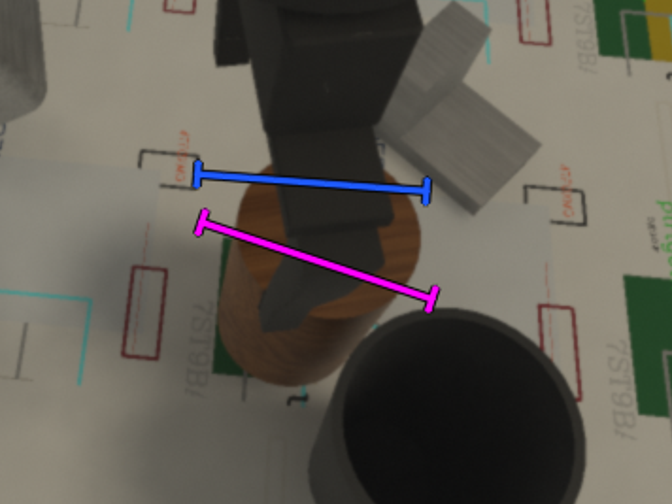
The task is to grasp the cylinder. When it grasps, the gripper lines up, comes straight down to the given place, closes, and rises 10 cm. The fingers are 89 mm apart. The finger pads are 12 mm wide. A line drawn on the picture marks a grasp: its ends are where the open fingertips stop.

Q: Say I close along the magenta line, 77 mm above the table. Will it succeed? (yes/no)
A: yes
